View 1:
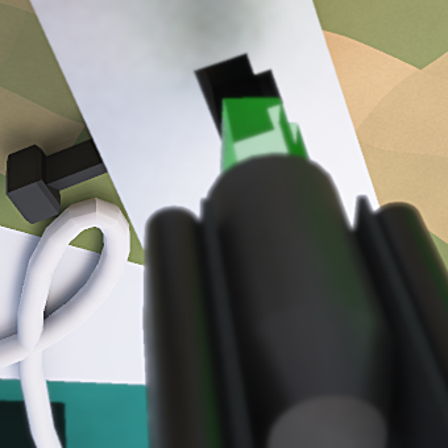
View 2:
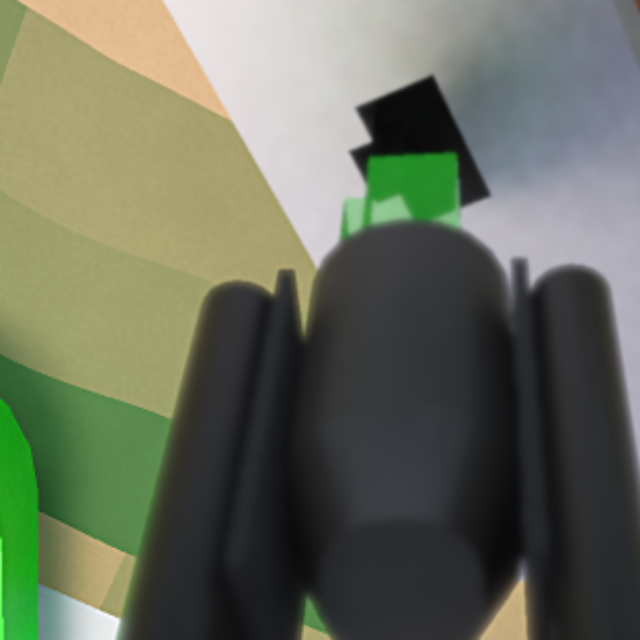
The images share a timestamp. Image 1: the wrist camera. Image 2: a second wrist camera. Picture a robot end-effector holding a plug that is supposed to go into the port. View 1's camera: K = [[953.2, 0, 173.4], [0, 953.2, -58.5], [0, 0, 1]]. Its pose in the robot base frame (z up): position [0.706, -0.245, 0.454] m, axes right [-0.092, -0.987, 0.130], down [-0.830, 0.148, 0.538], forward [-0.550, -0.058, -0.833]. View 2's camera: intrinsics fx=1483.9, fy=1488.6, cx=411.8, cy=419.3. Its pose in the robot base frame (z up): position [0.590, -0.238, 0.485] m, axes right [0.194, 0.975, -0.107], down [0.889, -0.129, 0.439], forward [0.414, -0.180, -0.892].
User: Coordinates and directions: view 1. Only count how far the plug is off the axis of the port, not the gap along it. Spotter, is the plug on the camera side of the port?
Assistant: Yes
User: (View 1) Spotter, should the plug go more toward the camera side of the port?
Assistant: No
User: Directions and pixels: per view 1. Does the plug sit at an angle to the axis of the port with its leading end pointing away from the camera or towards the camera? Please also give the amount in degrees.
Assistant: 0 degrees
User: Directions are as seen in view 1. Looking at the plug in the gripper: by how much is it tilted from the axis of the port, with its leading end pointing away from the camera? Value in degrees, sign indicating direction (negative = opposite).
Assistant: 0
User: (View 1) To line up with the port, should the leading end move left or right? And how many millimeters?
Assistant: Left, 1 mm
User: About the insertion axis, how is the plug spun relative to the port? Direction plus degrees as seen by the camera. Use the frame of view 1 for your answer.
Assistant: CW 21°
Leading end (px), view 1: (249, 140)
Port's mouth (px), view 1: (234, 100)
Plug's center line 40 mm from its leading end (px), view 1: (319, 428)
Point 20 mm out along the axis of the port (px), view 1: (257, 198)
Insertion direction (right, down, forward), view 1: [-0.07, -0.37, 0.93]
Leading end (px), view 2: (418, 221)
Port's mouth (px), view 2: (424, 152)
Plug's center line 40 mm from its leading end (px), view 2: (403, 570)
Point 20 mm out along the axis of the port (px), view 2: (419, 278)
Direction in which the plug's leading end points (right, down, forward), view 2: [0.02, -0.60, 0.80]
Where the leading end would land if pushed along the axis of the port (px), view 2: (420, 161)
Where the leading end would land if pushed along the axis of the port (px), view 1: (238, 95)
